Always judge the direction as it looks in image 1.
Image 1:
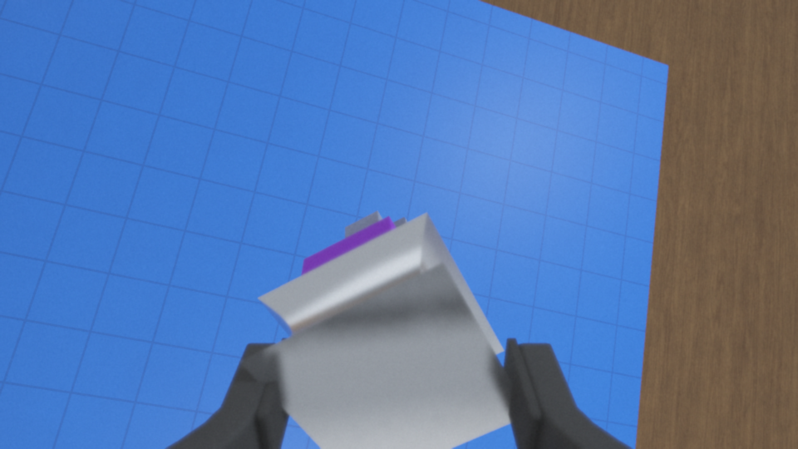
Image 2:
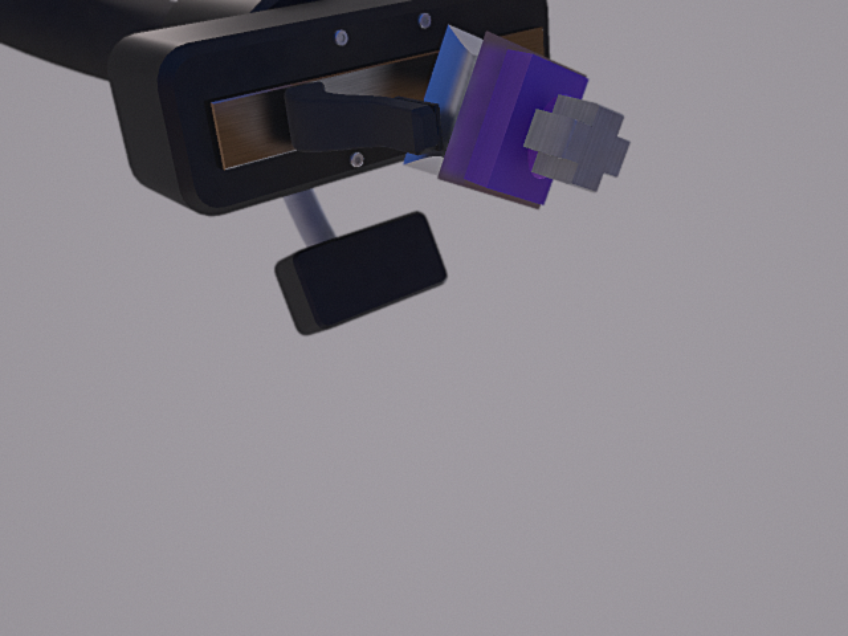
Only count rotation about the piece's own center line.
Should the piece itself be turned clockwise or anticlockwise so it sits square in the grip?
Clockwise
